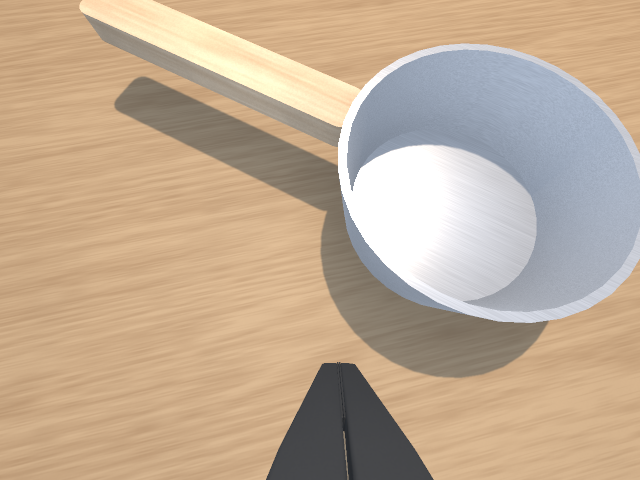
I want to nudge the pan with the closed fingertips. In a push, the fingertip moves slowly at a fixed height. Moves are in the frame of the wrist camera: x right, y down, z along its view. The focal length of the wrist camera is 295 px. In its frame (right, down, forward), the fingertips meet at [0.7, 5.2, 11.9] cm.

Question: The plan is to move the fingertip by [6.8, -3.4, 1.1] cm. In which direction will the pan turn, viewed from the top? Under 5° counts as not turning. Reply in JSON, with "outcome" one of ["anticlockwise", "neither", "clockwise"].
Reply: {"outcome": "anticlockwise"}

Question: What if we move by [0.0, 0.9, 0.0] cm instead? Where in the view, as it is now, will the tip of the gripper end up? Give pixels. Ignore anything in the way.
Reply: [338, 389]

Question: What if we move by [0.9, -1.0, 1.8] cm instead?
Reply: [356, 329]

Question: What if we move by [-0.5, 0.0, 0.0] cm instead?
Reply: [326, 368]
